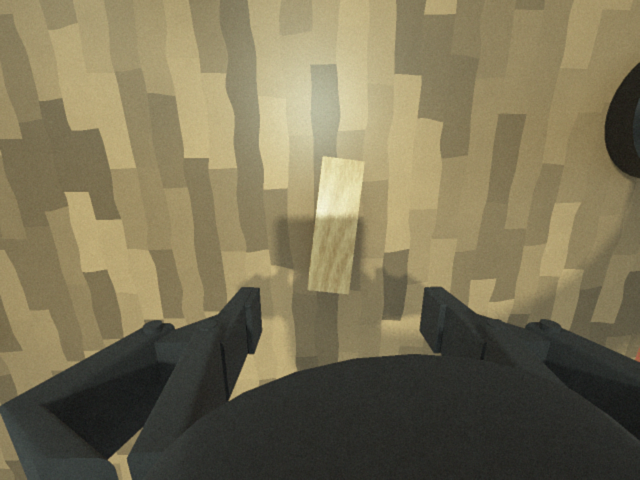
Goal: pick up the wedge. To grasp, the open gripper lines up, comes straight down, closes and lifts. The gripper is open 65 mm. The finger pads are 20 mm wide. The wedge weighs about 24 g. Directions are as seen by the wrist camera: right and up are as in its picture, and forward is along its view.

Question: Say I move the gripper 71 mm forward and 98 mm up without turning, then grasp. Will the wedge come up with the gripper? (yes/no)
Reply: no

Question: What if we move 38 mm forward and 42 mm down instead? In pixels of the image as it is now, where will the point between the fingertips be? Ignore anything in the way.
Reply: (335, 365)

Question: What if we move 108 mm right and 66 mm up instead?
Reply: (606, 147)

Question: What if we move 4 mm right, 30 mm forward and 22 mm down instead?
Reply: (343, 335)

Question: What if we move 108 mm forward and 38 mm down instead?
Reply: (330, 320)

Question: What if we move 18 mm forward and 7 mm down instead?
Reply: (338, 314)

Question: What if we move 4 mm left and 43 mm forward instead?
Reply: (328, 289)

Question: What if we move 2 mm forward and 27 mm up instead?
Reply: (341, 242)
